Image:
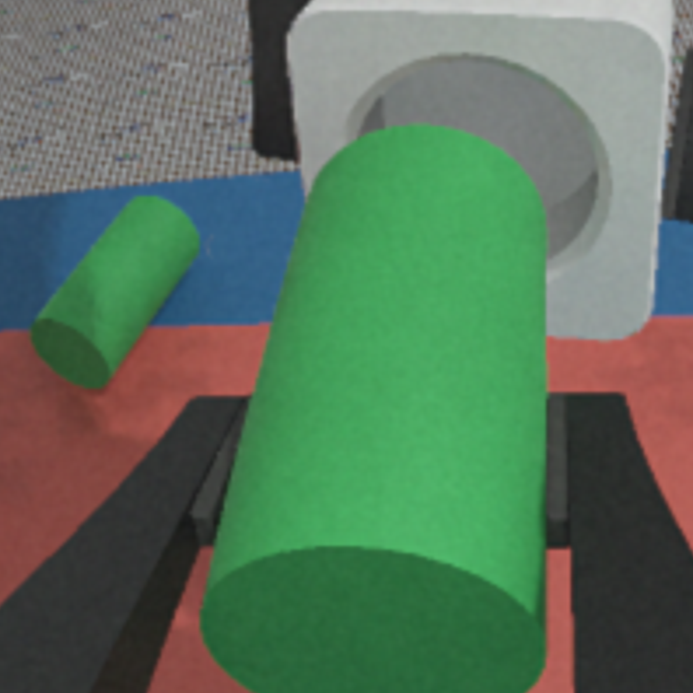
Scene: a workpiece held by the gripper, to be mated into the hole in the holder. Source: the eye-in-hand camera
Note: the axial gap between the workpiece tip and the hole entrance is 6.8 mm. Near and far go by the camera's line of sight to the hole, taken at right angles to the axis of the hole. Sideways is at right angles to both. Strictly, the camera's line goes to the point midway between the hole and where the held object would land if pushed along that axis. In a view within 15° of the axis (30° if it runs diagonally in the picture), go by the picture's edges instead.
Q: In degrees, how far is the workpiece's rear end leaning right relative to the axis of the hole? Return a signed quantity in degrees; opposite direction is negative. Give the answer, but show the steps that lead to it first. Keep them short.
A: Tip at (424,228)
50 mm back along its center line: (383,541)
If it were straight, that would be at (318,514)
The difference has a component of 70.9 px right
At about 10.44 px/mm, that's 70.9 / 10.44 = 6.8 mm
Its rear end leans asin(6.8 / 50) = 8° that way, so its tip points left
Answer: +8
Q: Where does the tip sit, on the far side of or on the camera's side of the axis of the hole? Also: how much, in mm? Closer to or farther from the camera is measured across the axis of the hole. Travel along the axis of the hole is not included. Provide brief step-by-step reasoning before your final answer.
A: Tip at (424,228), hole at (471,181)
Gap along the axis ≈ 6.8 mm
Pushed straight in, it lands at (435,201)
Its miss has a component of 30.9 px away from the camera
Scale that way ≈ 6.33 px/mm
Offset = 30.9 / 6.33 = 4.9 mm
Answer: Far side, 4.9 mm
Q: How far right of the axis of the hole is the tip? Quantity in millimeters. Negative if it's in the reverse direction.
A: -3.6
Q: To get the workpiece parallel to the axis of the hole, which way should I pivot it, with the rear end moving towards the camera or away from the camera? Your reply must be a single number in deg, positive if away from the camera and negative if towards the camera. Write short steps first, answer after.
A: If it were straight, the workpiece would be seen about 35° from end-on
It's seen about 37° from end-on
Its rear end leans 37 - 35 = 2° away from the camera, so its tip points towards the camera
Answer: -2
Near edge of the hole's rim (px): (512,77)
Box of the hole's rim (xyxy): [351, 68, 596, 283]
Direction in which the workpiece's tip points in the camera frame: [-0.02, -0.69, 0.73]
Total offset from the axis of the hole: 6.1 mm
